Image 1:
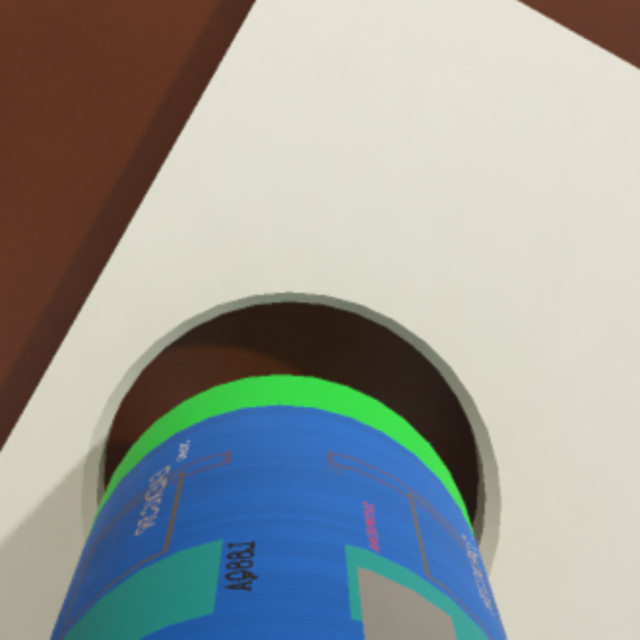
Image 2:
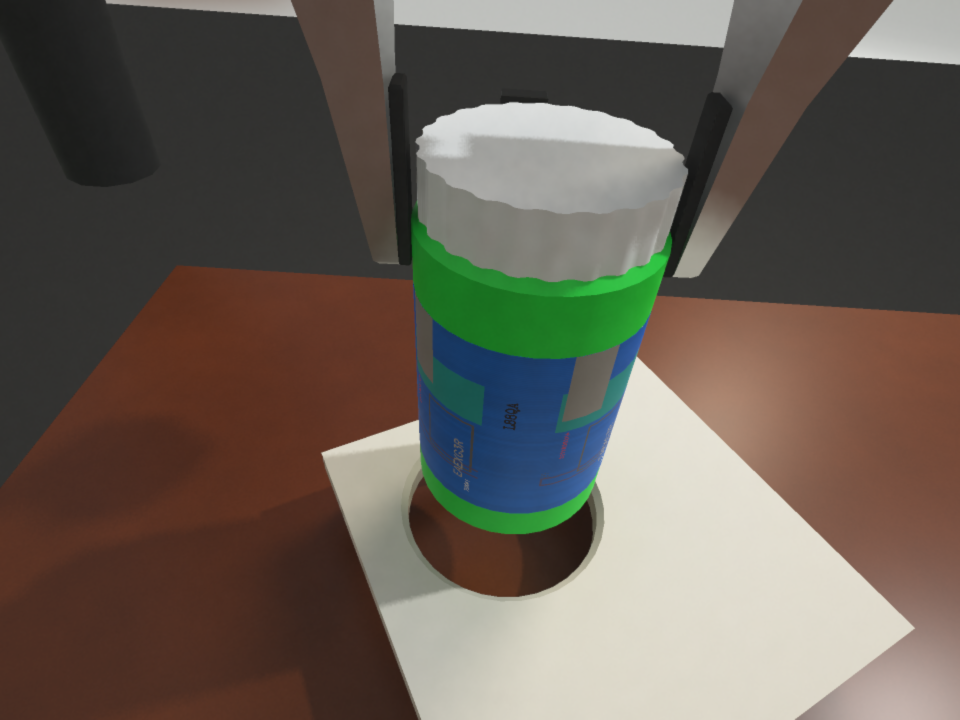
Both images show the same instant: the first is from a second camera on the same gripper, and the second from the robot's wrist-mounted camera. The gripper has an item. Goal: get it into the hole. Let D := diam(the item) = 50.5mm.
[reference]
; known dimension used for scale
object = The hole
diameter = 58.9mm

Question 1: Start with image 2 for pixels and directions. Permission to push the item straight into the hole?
Yes. It's lined up and straight, so push it straight in.
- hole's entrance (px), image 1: (290, 503)
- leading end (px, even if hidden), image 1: (282, 561)
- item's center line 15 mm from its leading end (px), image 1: (280, 631)
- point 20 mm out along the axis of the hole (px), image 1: (290, 579)
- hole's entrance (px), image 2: (503, 500)
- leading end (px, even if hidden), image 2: (508, 459)
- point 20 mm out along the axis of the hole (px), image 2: (508, 461)
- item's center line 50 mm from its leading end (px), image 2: (526, 325)
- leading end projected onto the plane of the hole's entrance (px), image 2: (503, 495)
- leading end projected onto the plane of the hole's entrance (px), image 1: (283, 492)
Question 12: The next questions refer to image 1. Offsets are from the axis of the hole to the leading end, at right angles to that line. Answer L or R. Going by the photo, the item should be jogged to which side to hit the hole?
R
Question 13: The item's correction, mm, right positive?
1.0 mm
